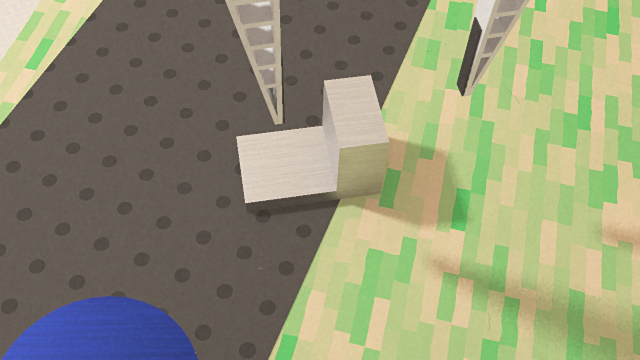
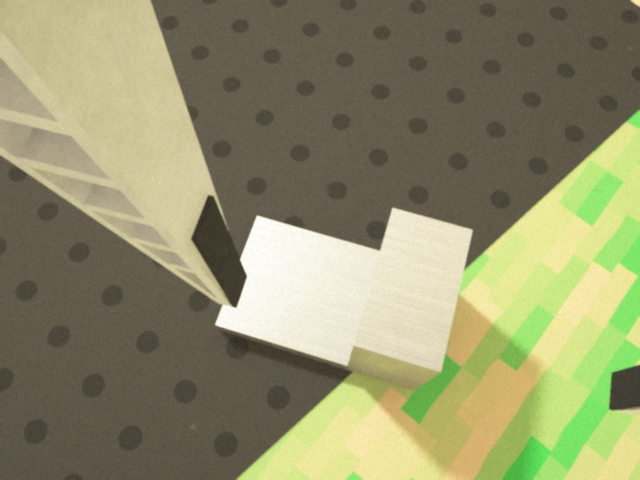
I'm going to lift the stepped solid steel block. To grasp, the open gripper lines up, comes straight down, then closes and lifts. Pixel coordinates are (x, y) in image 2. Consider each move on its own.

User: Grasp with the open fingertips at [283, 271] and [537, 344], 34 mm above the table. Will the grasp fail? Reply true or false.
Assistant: false

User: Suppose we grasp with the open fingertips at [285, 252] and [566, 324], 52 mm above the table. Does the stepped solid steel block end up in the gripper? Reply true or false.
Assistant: false

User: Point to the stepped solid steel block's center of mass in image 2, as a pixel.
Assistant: [373, 301]

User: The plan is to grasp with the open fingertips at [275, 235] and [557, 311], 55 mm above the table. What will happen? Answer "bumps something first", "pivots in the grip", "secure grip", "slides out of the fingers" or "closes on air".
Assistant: closes on air

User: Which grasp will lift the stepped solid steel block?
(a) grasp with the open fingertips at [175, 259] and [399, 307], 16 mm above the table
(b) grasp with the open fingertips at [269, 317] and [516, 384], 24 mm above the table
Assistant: (b)

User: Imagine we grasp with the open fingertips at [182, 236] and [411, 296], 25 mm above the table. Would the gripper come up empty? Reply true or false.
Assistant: true

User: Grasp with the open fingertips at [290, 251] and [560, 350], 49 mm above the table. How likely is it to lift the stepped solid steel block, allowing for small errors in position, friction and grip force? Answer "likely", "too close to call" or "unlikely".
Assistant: too close to call
